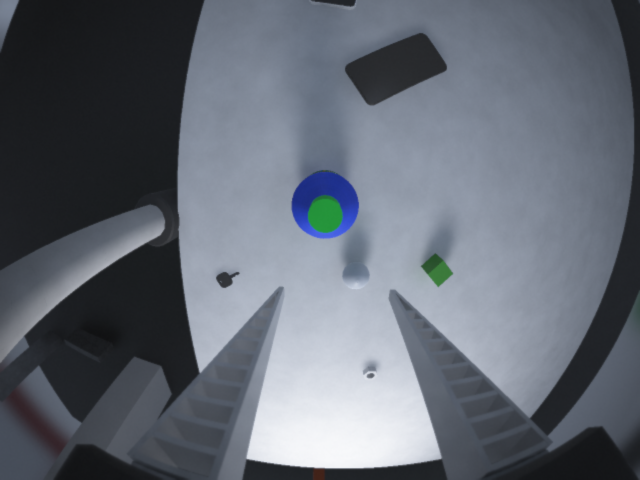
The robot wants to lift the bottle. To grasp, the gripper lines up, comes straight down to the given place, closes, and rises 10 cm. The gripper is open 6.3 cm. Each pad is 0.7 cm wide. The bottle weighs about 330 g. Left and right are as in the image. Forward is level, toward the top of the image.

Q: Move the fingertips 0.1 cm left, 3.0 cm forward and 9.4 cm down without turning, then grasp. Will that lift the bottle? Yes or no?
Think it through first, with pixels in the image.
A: Open fingertips: (297, 211) and (366, 214)
Their height above the table: 14.1 cm
Way in: clear.
The fingers overlap it by 2.6 cm from their tips.
Width at the pads: 2.8 cm
Once gripped, the pads press on it head-on.
Weight: about 330 g
Center of mass: (325, 199), 0.2 cm horizontally from the middle of where it's gripped
The pads can hold that.
Answer: Yes

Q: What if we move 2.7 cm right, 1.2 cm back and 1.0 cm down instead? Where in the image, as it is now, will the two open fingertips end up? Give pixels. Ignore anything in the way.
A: (329, 300) and (421, 300)

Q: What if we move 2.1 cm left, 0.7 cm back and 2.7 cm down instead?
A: (261, 281) and (350, 284)

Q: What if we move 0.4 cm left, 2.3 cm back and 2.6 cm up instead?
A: (272, 349) and (386, 351)

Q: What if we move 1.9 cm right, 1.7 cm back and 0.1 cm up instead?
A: (317, 317) and (415, 316)

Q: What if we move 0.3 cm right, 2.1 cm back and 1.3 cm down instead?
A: (293, 309) and (386, 311)

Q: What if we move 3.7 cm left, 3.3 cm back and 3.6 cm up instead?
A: (216, 367) and (327, 377)

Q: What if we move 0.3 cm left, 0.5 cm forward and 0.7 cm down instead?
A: (280, 278) and (382, 281)

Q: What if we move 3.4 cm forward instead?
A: (281, 237) and (394, 240)
